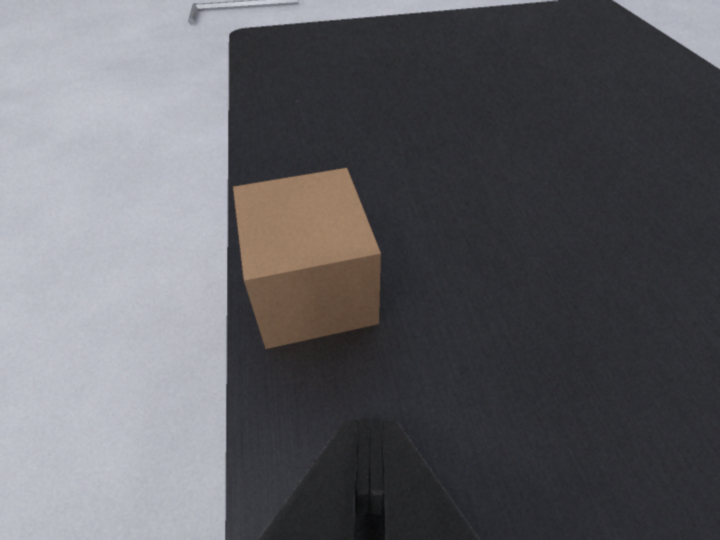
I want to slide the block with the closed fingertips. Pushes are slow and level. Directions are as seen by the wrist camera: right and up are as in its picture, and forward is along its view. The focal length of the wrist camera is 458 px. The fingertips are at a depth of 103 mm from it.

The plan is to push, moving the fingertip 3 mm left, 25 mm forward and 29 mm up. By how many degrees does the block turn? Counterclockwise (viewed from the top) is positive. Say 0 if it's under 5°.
11
